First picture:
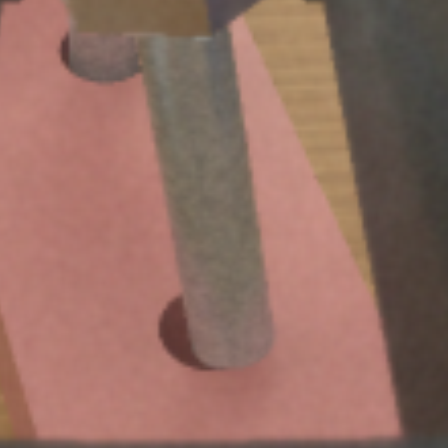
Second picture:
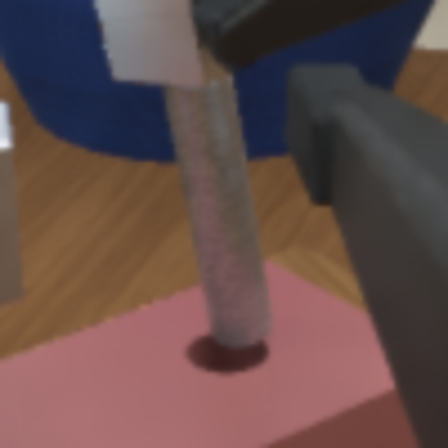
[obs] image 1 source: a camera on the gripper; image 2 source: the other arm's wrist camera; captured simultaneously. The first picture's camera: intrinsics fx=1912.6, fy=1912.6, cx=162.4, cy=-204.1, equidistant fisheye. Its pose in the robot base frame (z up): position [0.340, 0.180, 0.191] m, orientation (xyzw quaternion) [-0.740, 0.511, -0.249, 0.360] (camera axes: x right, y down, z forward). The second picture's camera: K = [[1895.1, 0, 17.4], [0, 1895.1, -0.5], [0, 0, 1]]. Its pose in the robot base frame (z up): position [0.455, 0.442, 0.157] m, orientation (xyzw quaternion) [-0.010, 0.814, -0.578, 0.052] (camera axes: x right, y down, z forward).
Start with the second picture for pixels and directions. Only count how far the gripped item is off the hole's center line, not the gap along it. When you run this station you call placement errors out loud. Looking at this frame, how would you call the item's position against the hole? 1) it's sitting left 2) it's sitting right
2
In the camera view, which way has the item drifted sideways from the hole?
To the right
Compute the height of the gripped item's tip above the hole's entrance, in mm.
2 mm
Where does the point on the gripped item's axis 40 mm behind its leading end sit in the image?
(196, 79)
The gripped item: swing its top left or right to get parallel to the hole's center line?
right
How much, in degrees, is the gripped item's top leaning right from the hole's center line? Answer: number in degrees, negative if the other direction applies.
-6.3
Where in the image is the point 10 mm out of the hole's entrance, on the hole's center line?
(224, 285)
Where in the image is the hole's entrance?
(227, 352)
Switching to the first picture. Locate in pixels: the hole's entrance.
(211, 328)
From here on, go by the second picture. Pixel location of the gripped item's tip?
(241, 325)
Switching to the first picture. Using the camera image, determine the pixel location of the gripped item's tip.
(233, 339)
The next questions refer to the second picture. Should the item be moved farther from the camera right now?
No
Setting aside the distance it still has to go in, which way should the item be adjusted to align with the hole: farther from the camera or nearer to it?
Nearer
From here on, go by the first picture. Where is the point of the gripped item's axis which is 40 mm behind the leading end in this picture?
(181, 24)
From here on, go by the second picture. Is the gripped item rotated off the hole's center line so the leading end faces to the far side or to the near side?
far side
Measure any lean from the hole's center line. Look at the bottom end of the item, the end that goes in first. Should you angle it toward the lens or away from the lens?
toward
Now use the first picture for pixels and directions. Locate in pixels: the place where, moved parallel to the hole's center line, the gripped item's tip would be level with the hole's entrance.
(232, 351)
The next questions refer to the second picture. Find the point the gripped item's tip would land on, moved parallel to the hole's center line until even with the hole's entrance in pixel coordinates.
(242, 340)
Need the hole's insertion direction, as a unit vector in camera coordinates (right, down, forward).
[0.07, 0.94, 0.33]
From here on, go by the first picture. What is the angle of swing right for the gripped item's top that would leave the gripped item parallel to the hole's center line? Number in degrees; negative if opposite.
8.5
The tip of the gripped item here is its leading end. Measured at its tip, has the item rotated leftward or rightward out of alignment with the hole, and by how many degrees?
Rightward, 8.5°
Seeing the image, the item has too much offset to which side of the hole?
The right
